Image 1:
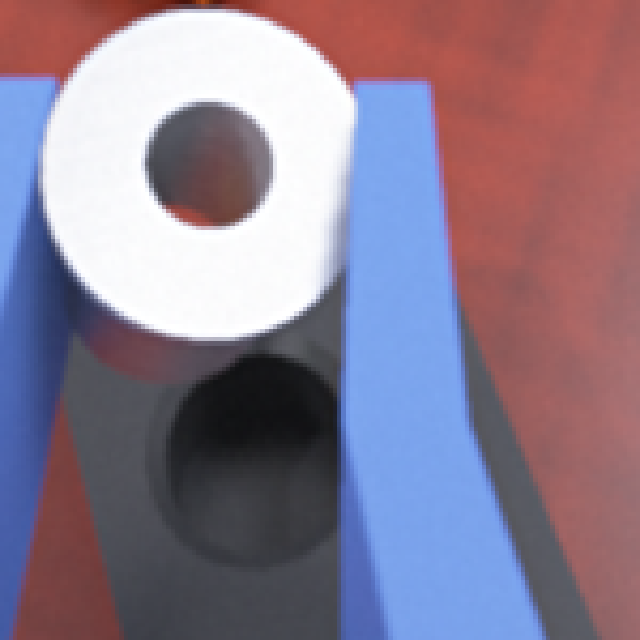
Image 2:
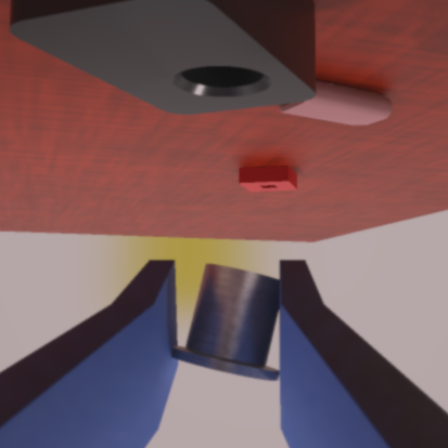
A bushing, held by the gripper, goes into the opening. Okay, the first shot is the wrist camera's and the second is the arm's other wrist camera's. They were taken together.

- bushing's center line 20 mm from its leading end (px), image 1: [209, 164]
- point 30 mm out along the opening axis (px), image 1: [242, 328]
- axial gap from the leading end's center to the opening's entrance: 41.8 mm
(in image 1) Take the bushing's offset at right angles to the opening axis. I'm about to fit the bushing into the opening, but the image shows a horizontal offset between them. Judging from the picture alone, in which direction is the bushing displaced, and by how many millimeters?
Left, 5.0 mm.
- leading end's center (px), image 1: [168, 267]
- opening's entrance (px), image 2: [222, 82]
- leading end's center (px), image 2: [245, 273]
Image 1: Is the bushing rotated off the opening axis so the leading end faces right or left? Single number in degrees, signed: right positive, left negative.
-12
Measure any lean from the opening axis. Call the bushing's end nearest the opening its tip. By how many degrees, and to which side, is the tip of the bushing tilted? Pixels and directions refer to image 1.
12° to the left
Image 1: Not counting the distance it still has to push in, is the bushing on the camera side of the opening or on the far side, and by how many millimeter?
On the far side, 1.6 mm.
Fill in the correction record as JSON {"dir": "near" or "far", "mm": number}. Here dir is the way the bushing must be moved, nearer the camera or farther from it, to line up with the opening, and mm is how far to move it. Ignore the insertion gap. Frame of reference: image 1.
{"dir": "near", "mm": 1.6}
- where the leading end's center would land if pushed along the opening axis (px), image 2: [246, 82]
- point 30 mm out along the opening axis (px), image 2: [221, 217]
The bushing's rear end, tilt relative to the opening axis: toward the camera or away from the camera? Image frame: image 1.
toward
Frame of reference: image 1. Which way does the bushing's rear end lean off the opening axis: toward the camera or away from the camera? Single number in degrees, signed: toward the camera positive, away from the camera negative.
+4
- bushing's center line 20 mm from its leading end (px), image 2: [223, 366]
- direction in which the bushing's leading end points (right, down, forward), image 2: [0.23, -0.96, 0.14]
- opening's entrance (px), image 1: [257, 443]
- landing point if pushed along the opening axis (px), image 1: [203, 439]
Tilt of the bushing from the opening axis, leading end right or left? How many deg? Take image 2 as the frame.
right, 13°
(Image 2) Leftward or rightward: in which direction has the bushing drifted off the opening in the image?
Rightward
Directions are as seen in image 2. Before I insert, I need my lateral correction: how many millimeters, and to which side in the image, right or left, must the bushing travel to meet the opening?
5.3 mm, left
